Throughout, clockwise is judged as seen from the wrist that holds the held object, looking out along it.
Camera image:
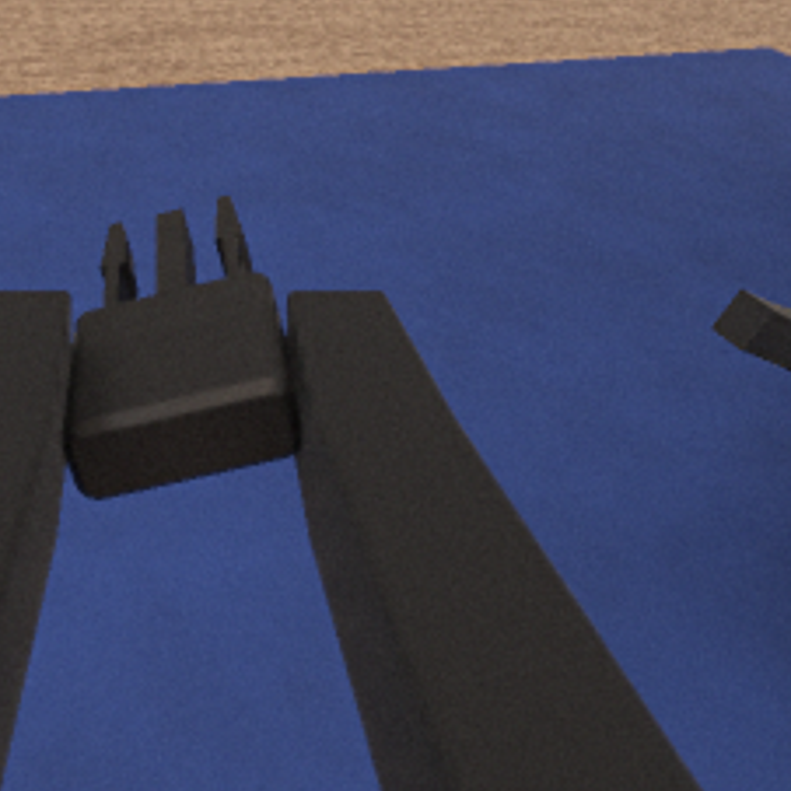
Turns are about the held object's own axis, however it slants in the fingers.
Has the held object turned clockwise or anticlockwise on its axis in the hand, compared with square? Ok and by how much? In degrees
Anticlockwise, 15°
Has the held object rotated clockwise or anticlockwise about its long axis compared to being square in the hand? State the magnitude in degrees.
Anticlockwise, 15°
